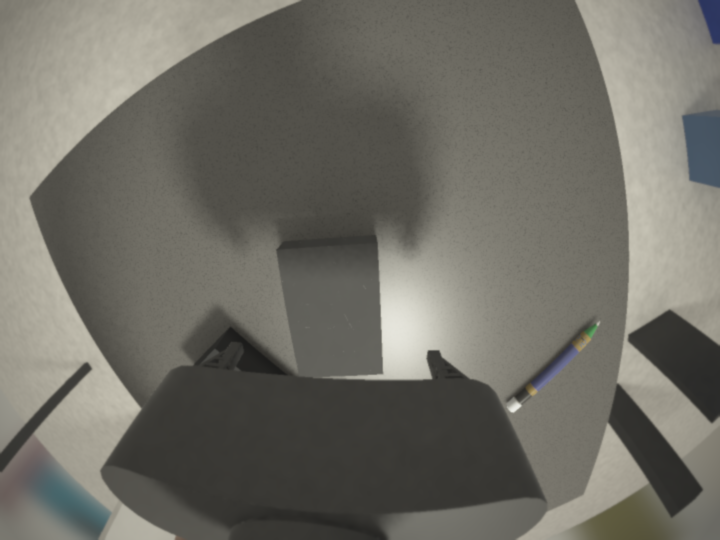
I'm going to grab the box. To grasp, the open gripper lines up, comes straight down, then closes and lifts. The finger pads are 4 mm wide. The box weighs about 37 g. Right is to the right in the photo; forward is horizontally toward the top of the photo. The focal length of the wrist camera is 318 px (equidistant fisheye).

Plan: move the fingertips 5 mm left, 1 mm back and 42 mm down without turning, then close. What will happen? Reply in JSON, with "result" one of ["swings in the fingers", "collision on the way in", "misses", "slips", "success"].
{"result": "misses"}

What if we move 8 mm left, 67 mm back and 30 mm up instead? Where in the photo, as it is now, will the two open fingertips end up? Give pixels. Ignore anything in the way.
(239, 453) and (408, 463)

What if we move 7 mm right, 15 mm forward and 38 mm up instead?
(226, 365) and (457, 373)

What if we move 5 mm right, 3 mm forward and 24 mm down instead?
(260, 323) and (428, 329)

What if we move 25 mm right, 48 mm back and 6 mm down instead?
(294, 401) and (452, 402)
